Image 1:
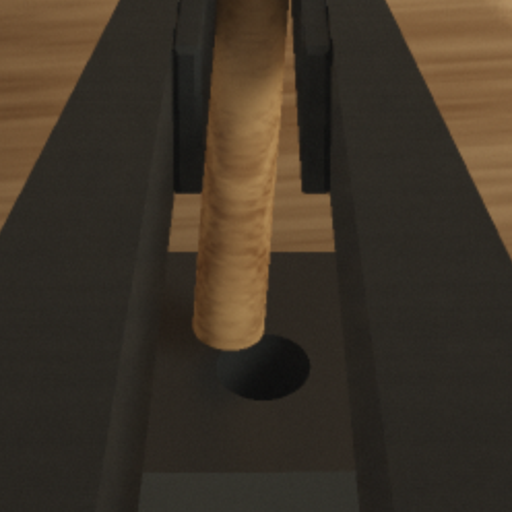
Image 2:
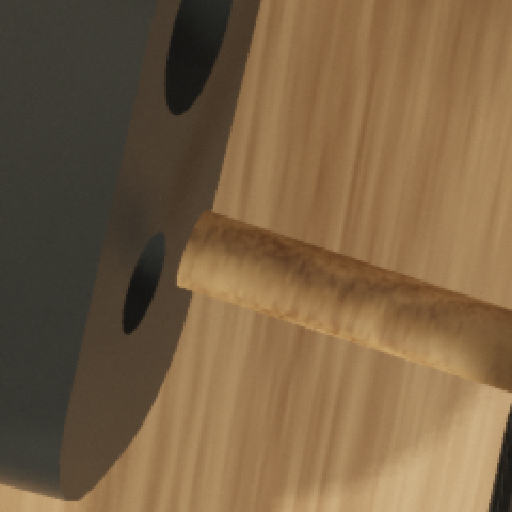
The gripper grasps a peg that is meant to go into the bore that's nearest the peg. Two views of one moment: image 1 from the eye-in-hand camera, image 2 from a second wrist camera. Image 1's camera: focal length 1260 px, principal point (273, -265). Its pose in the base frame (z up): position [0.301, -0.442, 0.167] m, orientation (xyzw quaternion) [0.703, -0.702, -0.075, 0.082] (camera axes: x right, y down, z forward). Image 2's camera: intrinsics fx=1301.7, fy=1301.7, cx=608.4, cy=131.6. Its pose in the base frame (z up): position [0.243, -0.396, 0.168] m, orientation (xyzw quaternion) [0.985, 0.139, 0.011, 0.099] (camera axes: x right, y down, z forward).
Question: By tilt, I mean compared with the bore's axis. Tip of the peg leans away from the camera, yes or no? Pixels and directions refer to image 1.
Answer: No

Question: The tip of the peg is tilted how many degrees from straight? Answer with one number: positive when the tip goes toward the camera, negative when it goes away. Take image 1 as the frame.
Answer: +3°

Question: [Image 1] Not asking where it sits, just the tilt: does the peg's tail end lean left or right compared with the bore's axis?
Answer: Right

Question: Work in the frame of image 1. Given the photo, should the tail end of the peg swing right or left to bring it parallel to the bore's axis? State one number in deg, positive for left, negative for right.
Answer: +4

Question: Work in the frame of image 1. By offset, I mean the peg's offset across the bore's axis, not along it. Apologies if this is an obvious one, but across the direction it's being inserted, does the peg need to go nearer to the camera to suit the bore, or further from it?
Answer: nearer
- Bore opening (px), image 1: (263, 366)
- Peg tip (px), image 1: (228, 326)
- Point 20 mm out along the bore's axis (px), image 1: (263, 185)
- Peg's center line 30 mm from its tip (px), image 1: (248, 45)
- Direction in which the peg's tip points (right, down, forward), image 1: [-0.07, 0.98, 0.17]
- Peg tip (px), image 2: (192, 247)
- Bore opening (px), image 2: (144, 282)
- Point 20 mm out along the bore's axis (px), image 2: (365, 342)
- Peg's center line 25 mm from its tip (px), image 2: (460, 334)
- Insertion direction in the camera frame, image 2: [-0.96, -0.27, -0.05]
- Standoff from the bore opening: 2.9 mm
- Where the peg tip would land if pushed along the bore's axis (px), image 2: (161, 239)
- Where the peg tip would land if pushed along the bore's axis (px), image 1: (228, 351)
